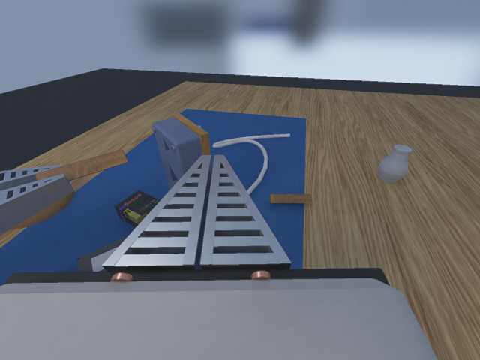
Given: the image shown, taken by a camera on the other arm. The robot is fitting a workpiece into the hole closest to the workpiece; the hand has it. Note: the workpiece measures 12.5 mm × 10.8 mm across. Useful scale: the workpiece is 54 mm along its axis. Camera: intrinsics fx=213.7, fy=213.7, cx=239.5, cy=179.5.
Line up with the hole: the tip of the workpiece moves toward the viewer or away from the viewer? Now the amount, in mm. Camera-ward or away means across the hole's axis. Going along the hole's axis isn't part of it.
Unclear from this view: somewhere between 2 mm toward and 13 mm away. I'd look again from closer, or from another side.
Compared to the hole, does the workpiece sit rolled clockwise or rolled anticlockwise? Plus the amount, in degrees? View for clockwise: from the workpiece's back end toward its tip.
Can't tell exactly from this view: probably between 12 deg clockwise and 16 deg anticlockwise. I'd look again from closer, or from another side.
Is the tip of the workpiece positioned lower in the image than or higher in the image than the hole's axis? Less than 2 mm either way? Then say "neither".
neither
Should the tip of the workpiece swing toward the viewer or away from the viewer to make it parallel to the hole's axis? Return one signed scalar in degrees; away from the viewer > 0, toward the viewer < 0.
0
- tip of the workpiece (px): (126, 157)
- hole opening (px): (165, 145)
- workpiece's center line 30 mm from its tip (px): (81, 171)
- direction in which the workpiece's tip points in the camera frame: [0.80, -0.37, 0.47]
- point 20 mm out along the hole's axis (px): (141, 153)
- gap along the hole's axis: 32 mm
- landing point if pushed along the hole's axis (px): (165, 145)
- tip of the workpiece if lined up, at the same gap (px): (126, 157)
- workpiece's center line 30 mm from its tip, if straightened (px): (81, 171)
